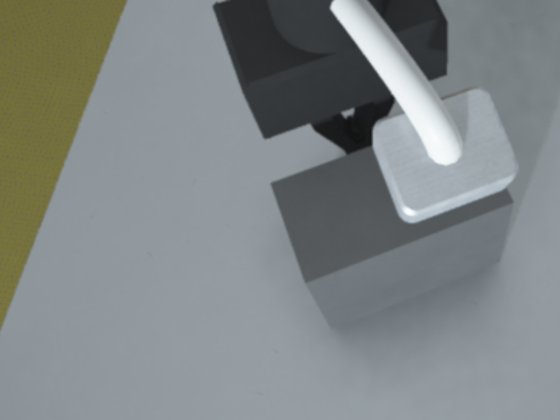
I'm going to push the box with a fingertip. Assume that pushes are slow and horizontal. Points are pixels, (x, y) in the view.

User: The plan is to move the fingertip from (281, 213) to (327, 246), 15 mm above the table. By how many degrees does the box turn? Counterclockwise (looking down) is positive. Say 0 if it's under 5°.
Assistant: 15
